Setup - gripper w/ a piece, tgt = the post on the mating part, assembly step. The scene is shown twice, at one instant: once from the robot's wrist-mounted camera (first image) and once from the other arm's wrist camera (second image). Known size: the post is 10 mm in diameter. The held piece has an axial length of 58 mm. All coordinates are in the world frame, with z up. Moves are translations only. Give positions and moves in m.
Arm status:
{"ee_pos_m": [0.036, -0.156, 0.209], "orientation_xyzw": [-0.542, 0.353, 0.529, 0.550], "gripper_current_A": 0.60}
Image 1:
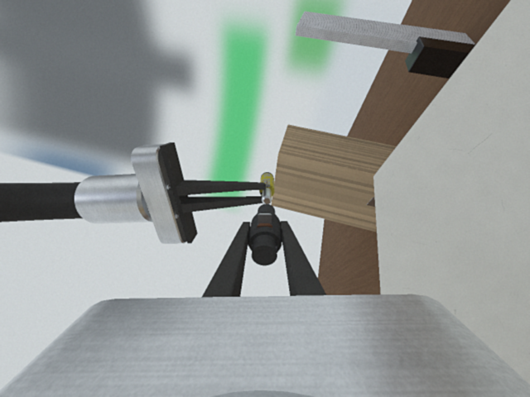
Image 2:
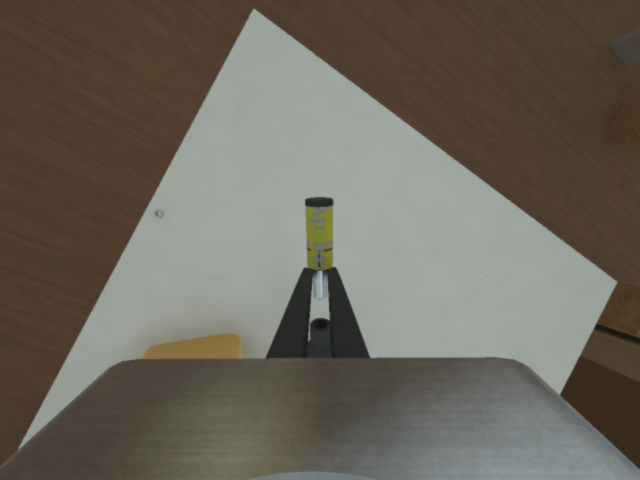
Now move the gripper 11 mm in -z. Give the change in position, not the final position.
[0.000, 0.000, -0.011]
